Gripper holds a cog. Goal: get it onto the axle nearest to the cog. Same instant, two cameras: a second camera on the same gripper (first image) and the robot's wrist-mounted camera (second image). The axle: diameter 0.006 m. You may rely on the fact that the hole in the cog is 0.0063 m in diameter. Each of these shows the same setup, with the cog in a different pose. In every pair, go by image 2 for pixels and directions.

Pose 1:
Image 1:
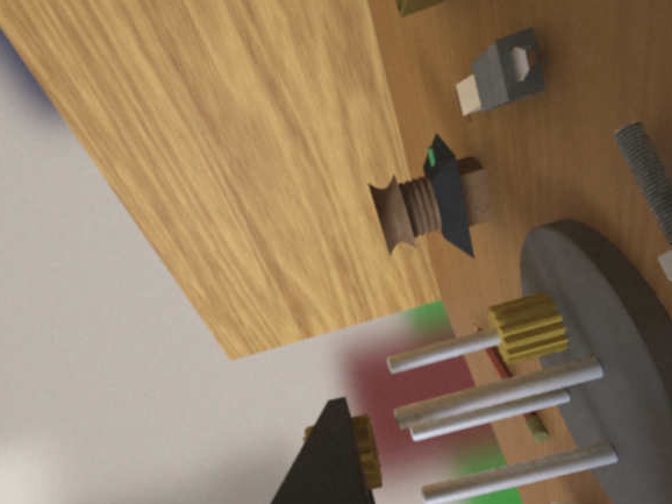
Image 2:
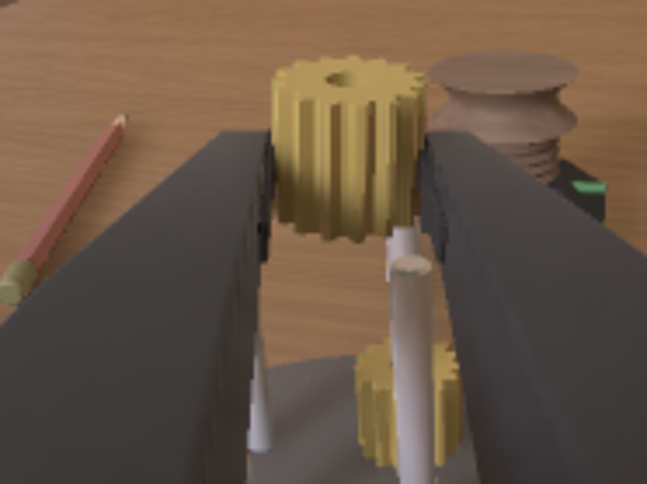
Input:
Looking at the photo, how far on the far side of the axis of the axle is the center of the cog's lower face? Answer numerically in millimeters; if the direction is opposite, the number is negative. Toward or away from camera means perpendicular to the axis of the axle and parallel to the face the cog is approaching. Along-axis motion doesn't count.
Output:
0.2
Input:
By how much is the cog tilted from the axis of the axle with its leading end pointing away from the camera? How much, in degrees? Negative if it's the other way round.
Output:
1
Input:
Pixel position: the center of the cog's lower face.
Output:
(347, 207)
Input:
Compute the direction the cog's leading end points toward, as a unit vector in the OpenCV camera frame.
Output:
[-0.02, 0.97, 0.26]

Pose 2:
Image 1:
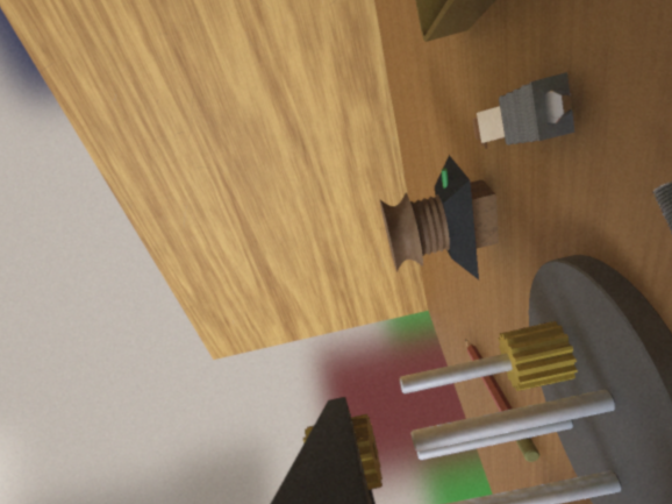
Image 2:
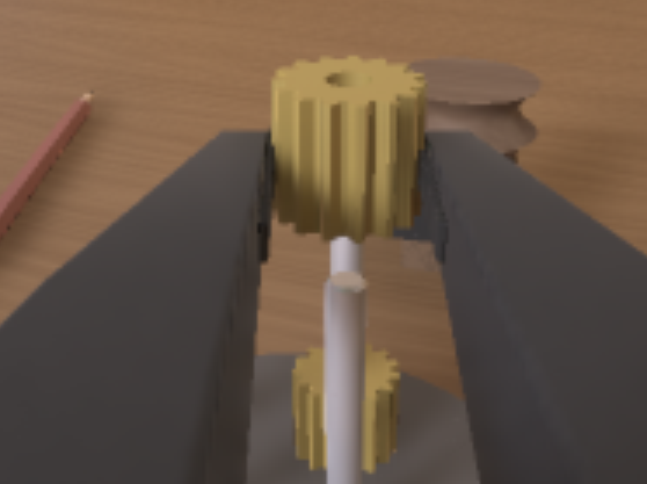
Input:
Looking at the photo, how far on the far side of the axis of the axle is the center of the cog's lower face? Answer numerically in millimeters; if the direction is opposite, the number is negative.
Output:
0.0
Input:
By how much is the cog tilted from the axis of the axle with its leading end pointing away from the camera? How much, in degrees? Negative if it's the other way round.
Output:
0
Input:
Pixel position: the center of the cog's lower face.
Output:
(347, 207)
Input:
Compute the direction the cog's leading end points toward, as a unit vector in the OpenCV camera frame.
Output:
[-0.02, 0.97, 0.26]
